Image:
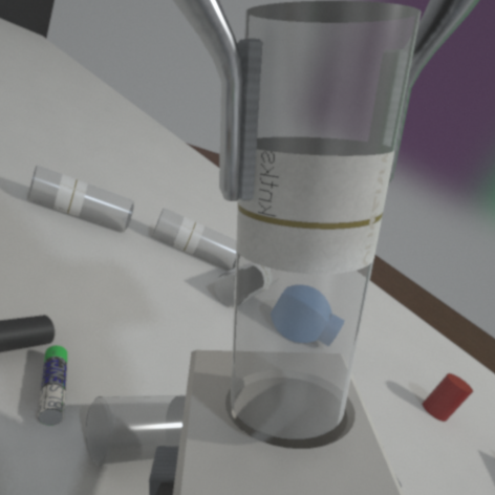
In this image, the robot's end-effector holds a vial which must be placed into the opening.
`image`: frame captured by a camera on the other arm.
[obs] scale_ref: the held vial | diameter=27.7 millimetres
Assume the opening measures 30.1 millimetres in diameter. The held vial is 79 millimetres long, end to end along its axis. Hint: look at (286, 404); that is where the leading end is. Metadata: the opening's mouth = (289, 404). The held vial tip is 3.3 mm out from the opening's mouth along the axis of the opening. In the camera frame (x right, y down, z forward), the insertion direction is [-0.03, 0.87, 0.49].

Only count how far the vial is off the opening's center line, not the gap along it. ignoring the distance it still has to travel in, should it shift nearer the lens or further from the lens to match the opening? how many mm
further from the lens, 4.6 mm

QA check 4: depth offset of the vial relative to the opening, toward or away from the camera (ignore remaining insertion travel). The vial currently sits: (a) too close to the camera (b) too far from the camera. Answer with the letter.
a

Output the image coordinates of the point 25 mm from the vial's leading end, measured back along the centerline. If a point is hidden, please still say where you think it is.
(296, 313)

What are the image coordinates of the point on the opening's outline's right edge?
(348, 412)

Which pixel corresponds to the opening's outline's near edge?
(285, 443)

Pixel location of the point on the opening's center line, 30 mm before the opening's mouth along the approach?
(302, 298)

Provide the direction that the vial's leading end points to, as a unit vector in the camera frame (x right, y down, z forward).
[-0.02, 0.87, 0.50]

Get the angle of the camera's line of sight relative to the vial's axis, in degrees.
53

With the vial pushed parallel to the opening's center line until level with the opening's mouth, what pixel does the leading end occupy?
(285, 415)

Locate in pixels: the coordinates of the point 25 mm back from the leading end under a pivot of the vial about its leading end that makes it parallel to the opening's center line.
(296, 313)
